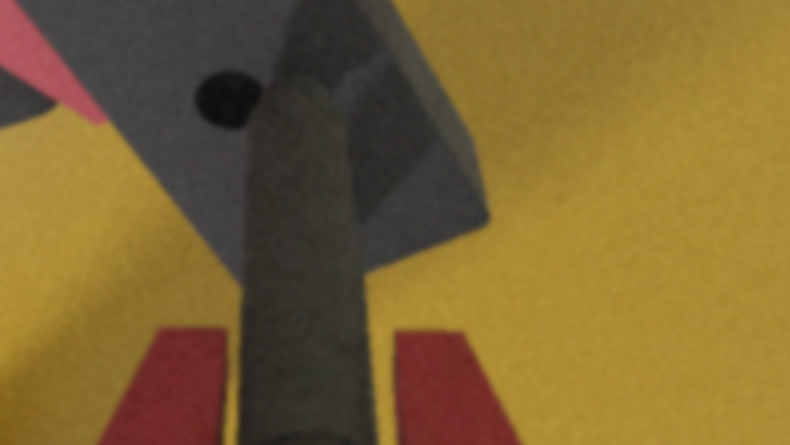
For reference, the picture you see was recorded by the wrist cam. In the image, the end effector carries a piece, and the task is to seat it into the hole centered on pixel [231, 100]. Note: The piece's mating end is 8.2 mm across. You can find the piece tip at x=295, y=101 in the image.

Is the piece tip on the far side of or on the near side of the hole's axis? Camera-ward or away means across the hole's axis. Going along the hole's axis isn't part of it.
near side
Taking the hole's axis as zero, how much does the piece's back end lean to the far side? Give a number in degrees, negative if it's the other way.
-1
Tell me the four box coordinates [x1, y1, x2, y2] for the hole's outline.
[194, 70, 267, 129]
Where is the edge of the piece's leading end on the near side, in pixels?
x=296, y=73
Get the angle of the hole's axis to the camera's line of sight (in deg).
36°
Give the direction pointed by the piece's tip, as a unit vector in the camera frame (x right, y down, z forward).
[0.01, -0.52, 0.85]
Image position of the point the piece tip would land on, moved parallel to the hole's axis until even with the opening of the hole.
x=295, y=89
